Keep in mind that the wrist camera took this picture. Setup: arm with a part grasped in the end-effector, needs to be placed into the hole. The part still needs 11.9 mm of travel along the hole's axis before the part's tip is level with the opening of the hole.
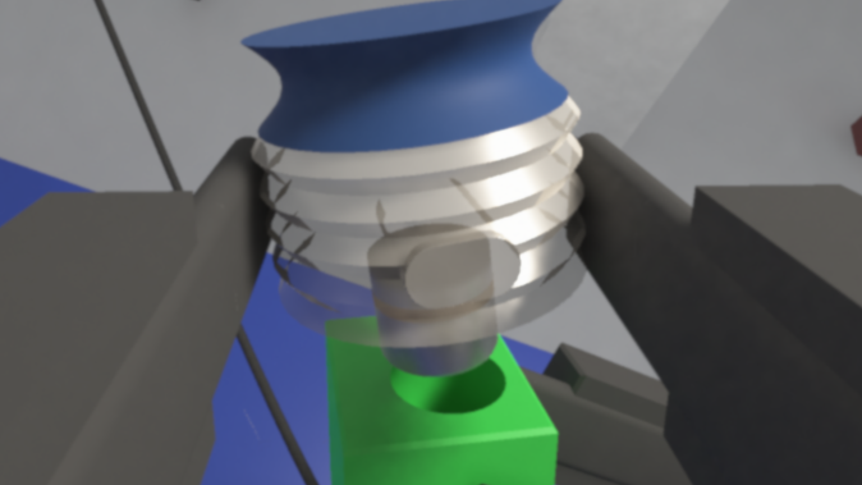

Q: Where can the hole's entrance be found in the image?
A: (447, 376)
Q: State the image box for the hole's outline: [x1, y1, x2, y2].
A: [390, 345, 505, 414]
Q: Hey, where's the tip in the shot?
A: (439, 343)
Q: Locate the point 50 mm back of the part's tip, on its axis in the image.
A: (409, 97)
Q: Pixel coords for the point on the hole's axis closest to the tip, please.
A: (448, 327)
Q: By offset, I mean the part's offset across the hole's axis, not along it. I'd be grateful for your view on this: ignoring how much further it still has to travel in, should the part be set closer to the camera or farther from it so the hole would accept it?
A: farther
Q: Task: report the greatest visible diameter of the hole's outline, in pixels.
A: 116 px
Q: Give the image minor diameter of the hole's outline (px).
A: 68 px
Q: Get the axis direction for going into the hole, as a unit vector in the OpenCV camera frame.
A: [0.01, 0.96, 0.28]
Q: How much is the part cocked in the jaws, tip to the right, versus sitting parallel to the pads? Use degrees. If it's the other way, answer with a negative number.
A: 7
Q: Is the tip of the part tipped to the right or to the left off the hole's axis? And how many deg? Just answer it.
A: right, 7°
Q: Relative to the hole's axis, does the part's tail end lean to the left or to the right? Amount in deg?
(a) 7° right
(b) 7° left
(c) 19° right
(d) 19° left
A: b
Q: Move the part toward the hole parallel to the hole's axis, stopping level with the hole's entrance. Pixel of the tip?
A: (438, 394)
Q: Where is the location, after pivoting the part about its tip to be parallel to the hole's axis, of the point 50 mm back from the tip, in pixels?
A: (443, 95)
